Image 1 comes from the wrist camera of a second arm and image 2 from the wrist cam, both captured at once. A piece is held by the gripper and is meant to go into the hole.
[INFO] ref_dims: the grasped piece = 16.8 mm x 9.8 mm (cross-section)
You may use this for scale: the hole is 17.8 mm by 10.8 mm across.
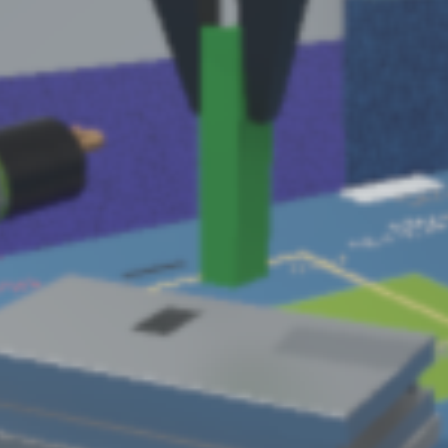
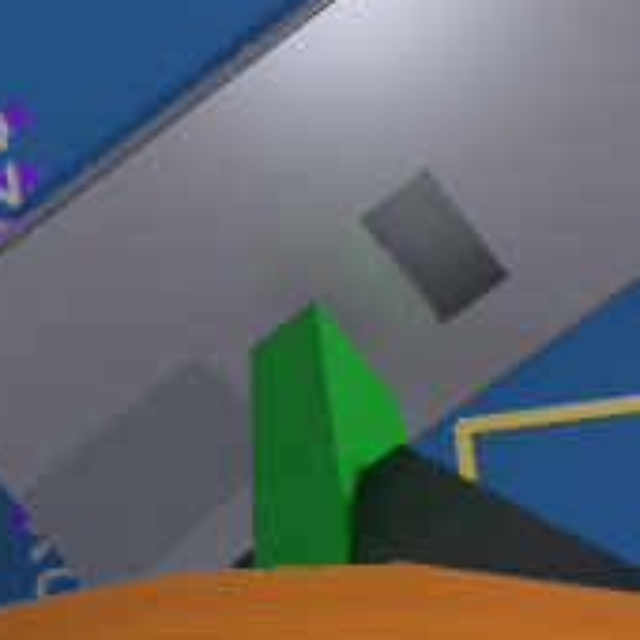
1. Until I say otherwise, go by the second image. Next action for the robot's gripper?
Tilt the piece's back end 4 deg to the left and 6 deg toward the top of the picture, pivoting on its tip. Shift the piece 14.0 mm to the right and 12.9 mm toward the top of the picture. Then slide it straight in.
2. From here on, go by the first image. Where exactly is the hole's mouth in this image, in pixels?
(166, 320)
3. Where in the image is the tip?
(234, 279)
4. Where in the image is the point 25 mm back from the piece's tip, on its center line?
(236, 175)
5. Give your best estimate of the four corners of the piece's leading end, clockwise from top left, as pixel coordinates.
(198, 282), (233, 270), (268, 276), (235, 289)
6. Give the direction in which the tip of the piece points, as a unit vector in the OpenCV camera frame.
[-0.08, 0.93, 0.37]
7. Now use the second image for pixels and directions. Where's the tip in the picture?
(324, 375)
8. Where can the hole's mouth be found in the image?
(434, 247)
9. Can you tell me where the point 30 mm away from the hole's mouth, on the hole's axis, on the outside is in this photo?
(452, 305)
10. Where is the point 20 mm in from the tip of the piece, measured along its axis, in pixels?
(334, 448)
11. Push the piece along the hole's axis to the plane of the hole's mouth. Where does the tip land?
(325, 345)
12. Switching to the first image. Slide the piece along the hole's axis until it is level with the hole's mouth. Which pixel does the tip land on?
(237, 329)
